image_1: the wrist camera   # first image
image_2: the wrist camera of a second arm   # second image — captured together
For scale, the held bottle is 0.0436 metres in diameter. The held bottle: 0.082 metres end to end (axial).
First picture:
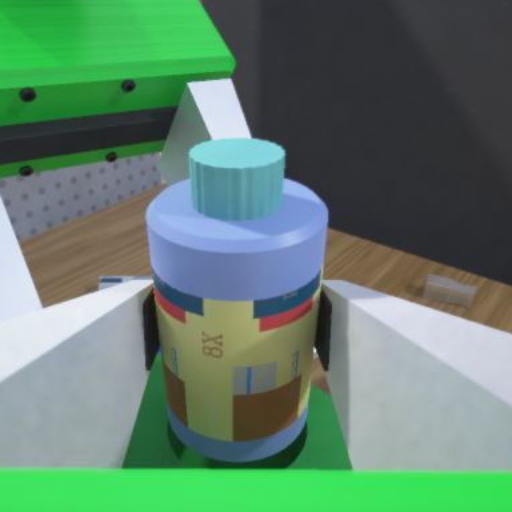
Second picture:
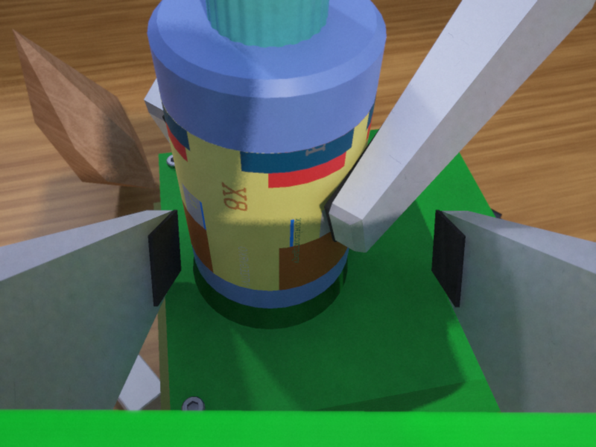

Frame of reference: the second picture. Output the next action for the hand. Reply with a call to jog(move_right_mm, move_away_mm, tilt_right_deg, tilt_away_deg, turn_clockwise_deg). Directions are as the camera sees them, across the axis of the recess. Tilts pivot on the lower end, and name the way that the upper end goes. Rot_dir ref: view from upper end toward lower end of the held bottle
jog(-0.3, -0.3, 0, 0, 0)
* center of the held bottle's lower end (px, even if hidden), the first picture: (237, 408)
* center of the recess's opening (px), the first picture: (237, 423)
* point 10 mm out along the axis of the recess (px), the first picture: (237, 400)
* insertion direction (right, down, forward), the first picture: [0.01, 0.84, 0.55]
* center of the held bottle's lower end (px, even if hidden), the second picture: (271, 244)
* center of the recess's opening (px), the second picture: (270, 259)
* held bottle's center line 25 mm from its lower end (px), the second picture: (270, 184)
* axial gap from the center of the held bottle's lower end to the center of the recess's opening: 7 mm
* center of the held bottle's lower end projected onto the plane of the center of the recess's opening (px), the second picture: (271, 258)
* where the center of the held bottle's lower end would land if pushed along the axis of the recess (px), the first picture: (237, 424)
